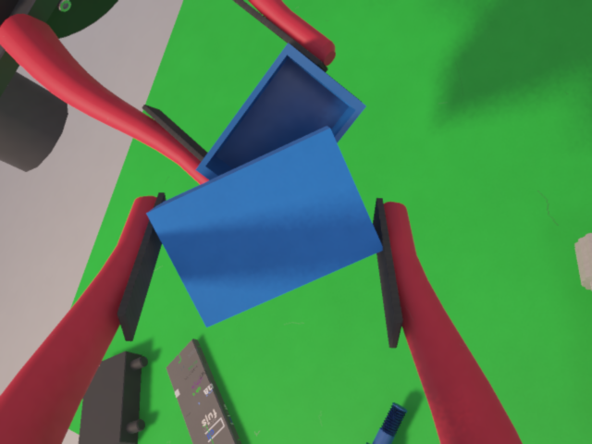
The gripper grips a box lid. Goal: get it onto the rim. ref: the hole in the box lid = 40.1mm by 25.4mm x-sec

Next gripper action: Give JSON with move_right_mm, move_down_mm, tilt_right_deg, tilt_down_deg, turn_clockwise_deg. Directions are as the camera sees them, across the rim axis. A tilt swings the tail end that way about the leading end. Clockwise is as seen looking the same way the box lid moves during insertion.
{"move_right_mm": 2.4, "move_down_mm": -18.7, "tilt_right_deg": 0, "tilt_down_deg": 3, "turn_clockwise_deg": -28}
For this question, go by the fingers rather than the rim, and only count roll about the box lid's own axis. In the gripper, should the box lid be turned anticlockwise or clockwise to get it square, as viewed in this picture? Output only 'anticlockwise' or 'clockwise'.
clockwise
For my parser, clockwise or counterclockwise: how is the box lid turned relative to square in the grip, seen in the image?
counterclockwise
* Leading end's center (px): [268, 219]
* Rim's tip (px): [279, 138]
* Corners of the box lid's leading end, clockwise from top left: [161, 202], [326, 125], [375, 235], [215, 306]
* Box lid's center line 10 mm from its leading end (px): [266, 227]
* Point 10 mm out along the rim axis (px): [278, 143]
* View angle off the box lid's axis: 12.0 deg
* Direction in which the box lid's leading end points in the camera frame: [0.00, -0.21, 0.98]
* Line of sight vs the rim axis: 6.4 deg
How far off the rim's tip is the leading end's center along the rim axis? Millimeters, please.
Hard to tell from nearly end-on: probably 0 to 14 mm. A side view would settle it.
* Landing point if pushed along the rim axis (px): [270, 210]
